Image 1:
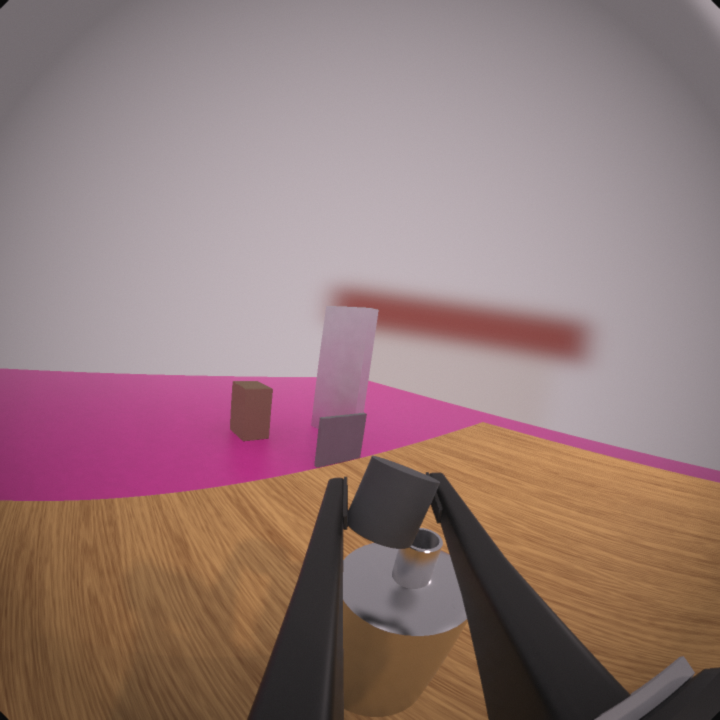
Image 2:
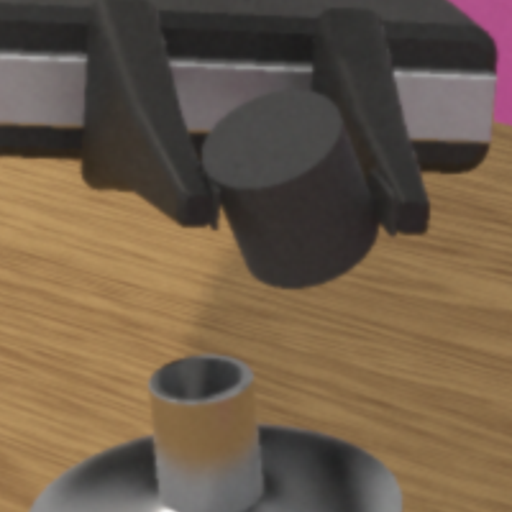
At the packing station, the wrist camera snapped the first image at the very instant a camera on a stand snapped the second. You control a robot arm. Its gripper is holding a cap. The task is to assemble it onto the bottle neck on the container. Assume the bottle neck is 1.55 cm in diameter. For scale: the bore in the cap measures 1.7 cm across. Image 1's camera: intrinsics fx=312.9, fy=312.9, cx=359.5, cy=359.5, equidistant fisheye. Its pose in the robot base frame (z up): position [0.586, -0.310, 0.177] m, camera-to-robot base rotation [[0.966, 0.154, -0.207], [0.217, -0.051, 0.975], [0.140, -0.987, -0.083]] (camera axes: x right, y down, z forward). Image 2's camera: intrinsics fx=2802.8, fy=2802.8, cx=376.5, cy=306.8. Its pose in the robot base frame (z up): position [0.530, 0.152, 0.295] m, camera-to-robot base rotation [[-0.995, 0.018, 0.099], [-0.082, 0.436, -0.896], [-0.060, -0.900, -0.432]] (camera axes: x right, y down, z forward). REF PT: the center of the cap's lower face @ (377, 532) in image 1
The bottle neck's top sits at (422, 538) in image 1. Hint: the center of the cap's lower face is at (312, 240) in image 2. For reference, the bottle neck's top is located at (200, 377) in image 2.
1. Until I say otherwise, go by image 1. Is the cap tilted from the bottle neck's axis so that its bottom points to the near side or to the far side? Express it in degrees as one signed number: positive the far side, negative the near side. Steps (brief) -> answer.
If it were straight, the cap would be seen about 55° from end-on
It's seen about 73° from end-on
Its rear end leans 73 - 55 = 18° to the far side, so its bottom points to the near side
Answer: -18
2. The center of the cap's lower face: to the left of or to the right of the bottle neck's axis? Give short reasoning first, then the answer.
Bottom at (377, 532), bottle neck at (422, 538)
Gap along the axis ≈ 13.0 mm
Pushed straight on, it lands at (371, 563)
Its miss has a component of 43.4 px left
Scale that way ≈ 2.95 px/mm
Offset = 43.4 / 2.95 = 14.7 mm
Answer: left
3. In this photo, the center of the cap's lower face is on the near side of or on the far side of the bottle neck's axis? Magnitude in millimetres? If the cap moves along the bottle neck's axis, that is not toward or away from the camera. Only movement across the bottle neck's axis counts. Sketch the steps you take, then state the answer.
Image 1: bottom at (377, 532), bottle neck at (422, 538)
Image 2: bottom at (312, 240), bottle neck at (200, 377)
Let g be the gap along the axis, d the offset away from image 1's camera, and s the offset to the right in image 1
s ≈ -14.7 mm
In image 1 it looks -1.4 mm out along the axis: 0.82 g + 0.57 d + 0.04 s = -1.4
In image 2 it looks 18.9 mm out along the axis: 0.89 g - 0.44 d + 0.1 s = 18.9
Solving: g = 13.0 mm, d = -20.1 mm
Answer: 20.1 mm to the near side
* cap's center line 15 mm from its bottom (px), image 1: (398, 487)
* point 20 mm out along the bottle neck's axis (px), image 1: (435, 492)
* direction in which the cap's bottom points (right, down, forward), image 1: [-0.38, 0.90, -0.19]
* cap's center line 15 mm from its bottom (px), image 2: (283, 167)
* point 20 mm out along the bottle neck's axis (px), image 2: (188, 254)
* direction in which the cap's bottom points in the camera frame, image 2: [0.27, 0.70, 0.66]
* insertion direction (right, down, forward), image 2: [0.06, 0.90, 0.43]
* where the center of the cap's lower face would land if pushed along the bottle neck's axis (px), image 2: (318, 317)
